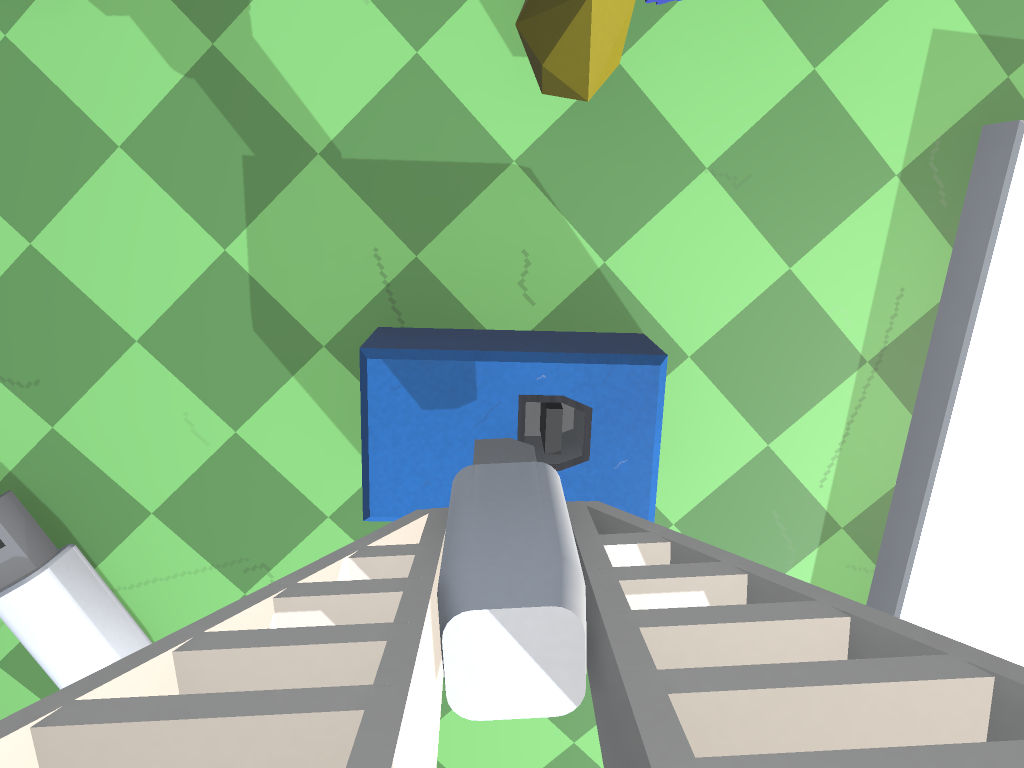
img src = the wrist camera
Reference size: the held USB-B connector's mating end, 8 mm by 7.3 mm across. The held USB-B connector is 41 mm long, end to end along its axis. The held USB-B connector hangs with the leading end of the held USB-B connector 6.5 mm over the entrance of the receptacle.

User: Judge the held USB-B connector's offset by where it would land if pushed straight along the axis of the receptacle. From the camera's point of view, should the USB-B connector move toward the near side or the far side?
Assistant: Toward the near side.
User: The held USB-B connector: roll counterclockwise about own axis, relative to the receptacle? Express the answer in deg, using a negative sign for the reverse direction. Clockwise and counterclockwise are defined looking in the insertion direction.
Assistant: +4.1
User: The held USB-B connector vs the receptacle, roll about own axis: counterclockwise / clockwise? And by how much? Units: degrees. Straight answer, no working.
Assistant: counterclockwise, 4.1°
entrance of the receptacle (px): [554, 433]
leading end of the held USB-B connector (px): [505, 467]
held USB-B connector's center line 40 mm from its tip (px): [514, 660]
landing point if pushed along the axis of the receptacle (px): [504, 450]
